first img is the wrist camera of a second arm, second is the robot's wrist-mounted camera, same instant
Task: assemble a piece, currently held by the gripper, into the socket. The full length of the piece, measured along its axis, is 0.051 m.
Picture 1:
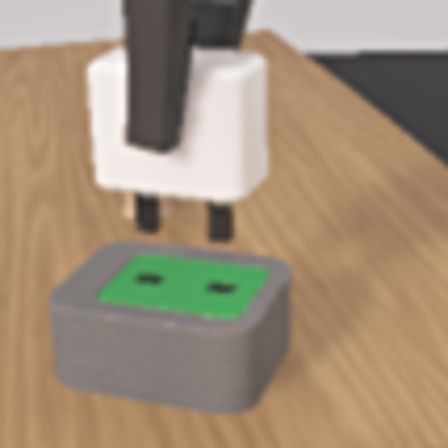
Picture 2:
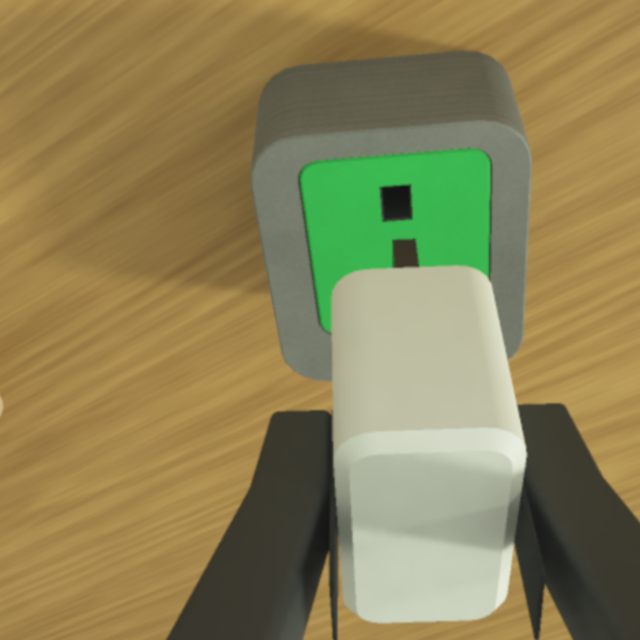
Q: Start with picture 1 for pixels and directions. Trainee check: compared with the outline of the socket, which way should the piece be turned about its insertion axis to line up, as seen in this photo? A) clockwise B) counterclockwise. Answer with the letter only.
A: B
